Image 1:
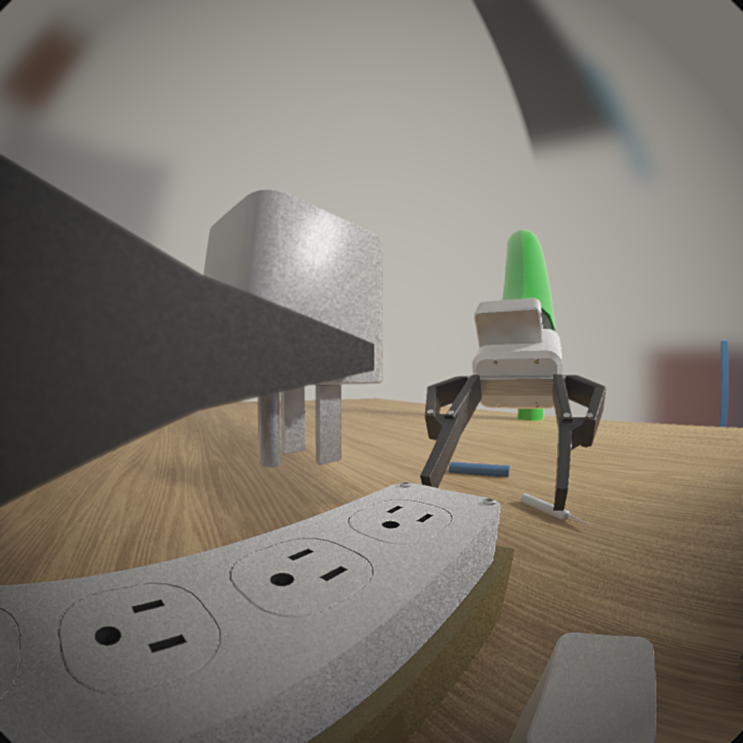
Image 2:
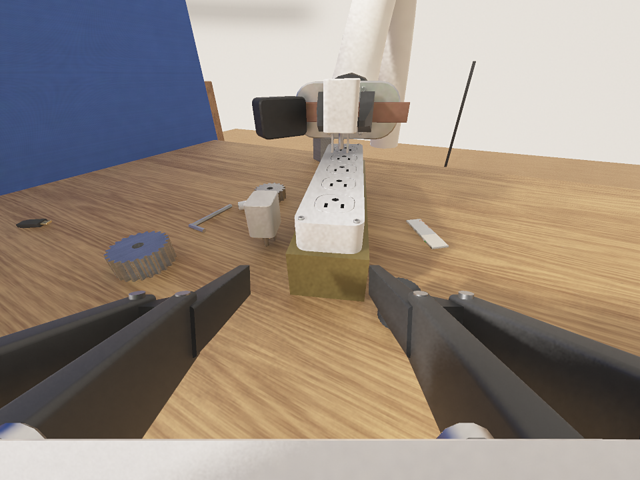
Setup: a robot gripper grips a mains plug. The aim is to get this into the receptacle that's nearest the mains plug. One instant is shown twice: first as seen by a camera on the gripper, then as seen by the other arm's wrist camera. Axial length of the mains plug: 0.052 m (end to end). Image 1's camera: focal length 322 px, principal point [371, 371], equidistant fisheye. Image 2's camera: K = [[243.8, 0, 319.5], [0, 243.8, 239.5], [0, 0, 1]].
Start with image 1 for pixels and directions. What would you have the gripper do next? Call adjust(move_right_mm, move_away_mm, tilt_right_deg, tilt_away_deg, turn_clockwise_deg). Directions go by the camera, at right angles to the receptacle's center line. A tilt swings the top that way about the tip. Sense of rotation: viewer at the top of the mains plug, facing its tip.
adjust(0.2, -0.3, 0, 0, 0)
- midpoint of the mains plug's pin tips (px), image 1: [292, 460]
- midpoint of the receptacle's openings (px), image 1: [301, 570]
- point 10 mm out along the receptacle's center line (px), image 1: [298, 537]
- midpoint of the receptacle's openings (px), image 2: [338, 183]
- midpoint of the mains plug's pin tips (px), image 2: [340, 150]
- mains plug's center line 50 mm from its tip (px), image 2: [342, 81]
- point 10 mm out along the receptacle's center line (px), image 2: [339, 172]
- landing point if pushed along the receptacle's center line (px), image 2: [339, 183]
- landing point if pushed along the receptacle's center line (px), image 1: [300, 570]
